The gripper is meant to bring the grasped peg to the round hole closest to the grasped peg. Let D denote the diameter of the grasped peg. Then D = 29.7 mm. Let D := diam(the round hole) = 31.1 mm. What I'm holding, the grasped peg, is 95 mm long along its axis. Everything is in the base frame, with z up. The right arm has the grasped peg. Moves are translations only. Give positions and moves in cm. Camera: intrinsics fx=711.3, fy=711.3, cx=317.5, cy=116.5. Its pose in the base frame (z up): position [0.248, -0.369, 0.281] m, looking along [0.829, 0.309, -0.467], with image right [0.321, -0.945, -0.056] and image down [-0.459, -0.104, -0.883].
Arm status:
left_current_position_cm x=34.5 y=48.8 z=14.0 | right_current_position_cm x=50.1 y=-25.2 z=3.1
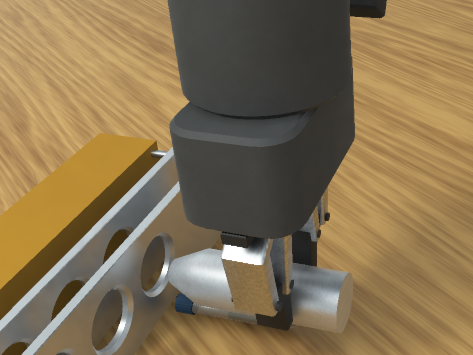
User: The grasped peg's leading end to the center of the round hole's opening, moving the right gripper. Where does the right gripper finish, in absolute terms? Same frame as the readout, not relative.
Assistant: x=50.5 y=-24.0 z=3.0
